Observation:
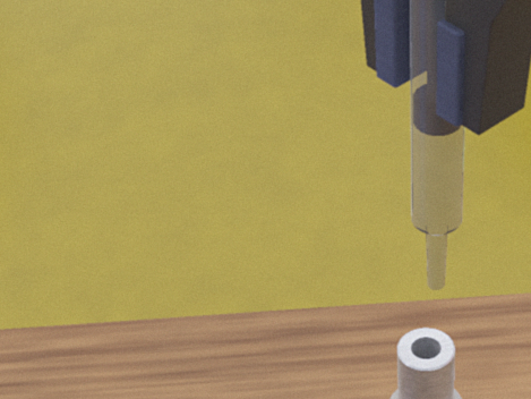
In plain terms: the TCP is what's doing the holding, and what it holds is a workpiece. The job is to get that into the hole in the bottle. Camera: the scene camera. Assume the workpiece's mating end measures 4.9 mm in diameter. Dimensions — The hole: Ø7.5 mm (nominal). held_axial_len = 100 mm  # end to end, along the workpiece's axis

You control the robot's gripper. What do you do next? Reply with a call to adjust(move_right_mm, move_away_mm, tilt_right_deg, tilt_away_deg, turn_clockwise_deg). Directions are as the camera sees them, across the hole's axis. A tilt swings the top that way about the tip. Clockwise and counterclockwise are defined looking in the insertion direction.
adjust(-2.3, 2.7, 0, 0, 0)
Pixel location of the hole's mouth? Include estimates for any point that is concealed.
(426, 348)
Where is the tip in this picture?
(436, 284)
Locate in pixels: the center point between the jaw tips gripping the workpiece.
(443, 85)
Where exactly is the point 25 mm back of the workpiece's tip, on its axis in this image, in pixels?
(437, 200)
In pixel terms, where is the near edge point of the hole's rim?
(425, 359)
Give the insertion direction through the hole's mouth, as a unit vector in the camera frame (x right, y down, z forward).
[0.02, 0.70, 0.71]
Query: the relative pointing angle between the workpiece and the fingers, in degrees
0
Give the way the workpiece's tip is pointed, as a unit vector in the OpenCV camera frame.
[0.02, 0.70, 0.71]
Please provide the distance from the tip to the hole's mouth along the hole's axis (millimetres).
24.2
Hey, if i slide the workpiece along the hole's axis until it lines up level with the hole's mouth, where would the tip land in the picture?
(435, 356)
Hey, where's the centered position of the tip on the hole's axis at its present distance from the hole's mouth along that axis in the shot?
(426, 275)
